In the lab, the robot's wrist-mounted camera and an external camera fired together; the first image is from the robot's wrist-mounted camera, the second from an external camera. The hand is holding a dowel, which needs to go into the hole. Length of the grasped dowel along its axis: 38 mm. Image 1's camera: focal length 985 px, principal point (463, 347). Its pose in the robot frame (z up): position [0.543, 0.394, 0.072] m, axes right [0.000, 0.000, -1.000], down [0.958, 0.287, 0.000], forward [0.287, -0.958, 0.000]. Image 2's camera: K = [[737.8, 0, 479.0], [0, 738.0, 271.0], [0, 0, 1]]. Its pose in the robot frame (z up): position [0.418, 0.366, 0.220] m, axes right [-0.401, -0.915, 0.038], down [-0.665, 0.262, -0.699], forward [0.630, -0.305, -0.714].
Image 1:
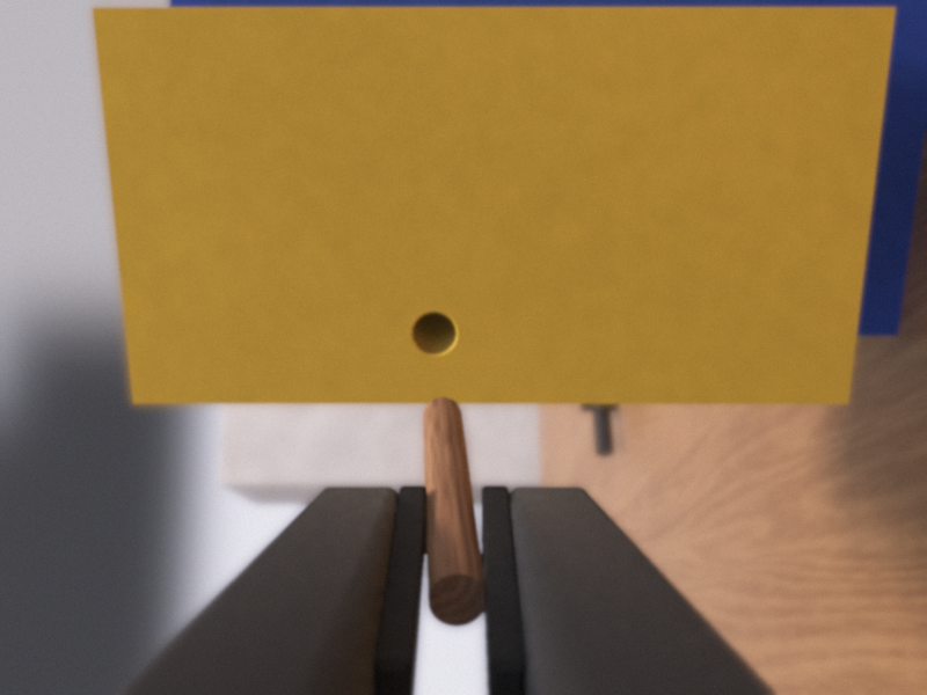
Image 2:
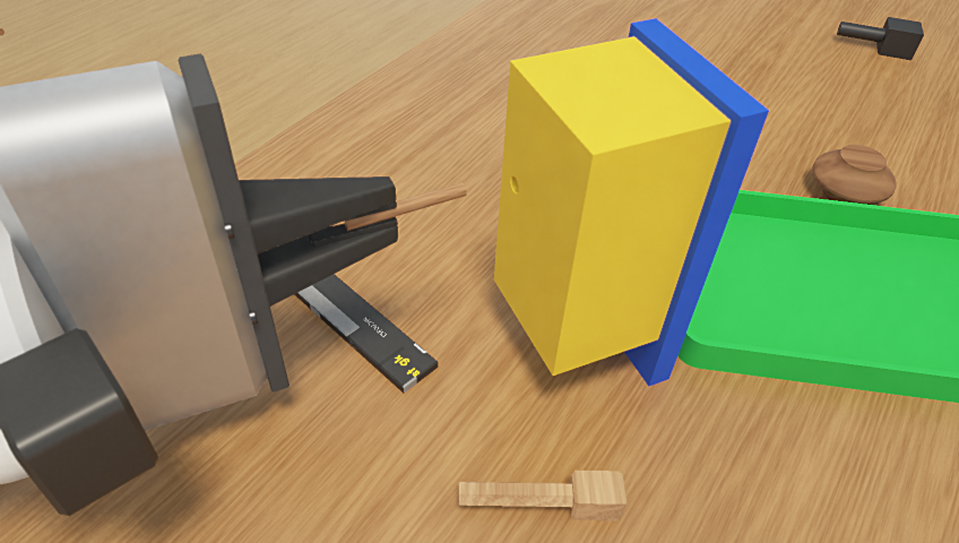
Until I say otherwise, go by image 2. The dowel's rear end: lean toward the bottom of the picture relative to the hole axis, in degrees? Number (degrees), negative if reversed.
2
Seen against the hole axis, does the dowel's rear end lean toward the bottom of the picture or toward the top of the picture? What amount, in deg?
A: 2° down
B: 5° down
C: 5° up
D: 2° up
A
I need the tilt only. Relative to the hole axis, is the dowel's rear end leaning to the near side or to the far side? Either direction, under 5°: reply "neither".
neither
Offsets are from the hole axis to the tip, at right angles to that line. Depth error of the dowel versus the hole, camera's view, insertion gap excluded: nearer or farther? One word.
farther
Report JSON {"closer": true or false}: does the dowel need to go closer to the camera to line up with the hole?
{"closer": true}
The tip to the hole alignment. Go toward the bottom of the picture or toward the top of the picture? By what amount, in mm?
2.5 mm down
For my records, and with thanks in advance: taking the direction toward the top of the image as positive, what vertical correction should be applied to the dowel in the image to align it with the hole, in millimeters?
-2.5 mm
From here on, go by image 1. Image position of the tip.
(442, 416)
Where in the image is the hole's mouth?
(434, 333)
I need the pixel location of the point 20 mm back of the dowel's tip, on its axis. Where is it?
(448, 494)
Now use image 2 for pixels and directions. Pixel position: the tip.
(463, 189)
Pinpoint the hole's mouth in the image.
(514, 184)
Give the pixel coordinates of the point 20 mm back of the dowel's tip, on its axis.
(403, 206)
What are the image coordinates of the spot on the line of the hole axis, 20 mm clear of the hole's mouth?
(455, 199)
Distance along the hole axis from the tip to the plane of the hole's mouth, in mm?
14.9 mm
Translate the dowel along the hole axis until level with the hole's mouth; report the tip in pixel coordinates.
(507, 178)
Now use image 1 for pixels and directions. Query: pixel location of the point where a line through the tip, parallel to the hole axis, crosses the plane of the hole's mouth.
(444, 373)
